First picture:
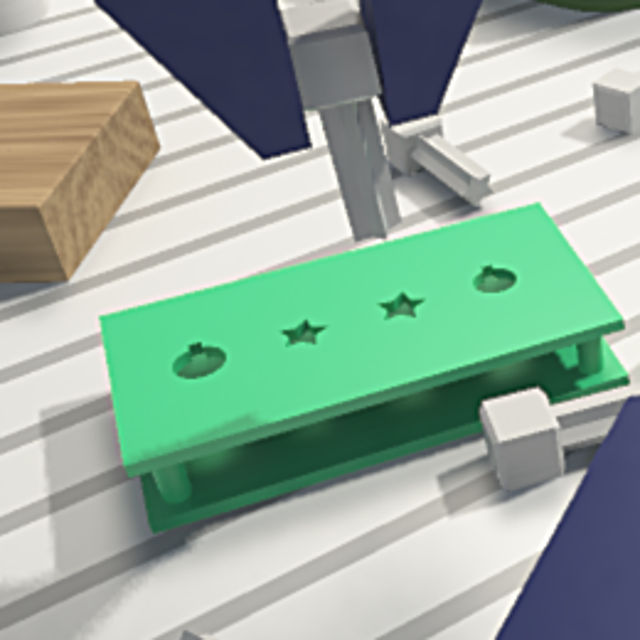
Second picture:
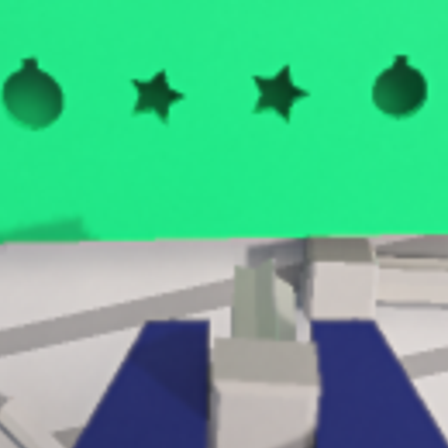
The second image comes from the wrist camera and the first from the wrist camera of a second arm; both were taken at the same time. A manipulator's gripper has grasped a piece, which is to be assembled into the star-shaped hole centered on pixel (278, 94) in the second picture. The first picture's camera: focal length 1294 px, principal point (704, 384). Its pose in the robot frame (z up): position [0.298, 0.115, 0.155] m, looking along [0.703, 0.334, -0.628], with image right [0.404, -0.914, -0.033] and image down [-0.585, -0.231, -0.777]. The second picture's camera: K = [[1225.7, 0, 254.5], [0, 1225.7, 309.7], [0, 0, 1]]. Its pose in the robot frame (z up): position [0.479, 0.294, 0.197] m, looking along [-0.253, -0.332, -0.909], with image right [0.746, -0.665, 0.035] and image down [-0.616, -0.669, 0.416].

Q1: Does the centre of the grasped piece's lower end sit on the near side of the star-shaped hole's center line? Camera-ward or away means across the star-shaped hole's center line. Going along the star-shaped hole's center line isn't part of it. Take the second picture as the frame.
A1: no
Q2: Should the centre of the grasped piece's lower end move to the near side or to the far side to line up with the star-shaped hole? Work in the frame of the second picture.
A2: near side
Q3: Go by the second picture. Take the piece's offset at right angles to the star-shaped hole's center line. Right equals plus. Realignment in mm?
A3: 6 mm
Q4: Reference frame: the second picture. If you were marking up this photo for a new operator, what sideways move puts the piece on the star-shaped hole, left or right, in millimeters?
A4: Right, 6 mm
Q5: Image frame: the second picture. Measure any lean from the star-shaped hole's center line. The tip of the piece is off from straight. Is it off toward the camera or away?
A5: toward
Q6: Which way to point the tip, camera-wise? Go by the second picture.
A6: Away from the camera.
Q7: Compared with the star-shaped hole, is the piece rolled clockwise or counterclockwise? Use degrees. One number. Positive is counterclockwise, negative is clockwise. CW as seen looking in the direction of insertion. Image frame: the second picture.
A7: -4.6
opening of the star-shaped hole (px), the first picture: (401, 306)
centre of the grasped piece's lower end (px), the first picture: (374, 228)
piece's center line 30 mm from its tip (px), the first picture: (330, 60)
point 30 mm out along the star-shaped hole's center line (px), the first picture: (369, 165)
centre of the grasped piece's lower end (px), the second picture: (260, 285)
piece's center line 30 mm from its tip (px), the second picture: (261, 399)
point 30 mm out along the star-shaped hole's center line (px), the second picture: (290, 154)
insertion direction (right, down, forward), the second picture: [-0.04, -0.42, 0.91]
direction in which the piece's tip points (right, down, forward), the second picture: [0.00, -0.45, 0.89]
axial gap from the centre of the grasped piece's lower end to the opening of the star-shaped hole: 2.9 cm
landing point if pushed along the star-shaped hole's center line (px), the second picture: (253, 212)
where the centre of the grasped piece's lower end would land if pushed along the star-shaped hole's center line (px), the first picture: (406, 367)
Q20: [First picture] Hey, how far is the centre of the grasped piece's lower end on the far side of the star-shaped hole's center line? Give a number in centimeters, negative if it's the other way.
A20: -1.9
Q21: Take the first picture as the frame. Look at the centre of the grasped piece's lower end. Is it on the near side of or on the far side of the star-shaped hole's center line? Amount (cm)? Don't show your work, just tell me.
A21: near side, 1.9 cm
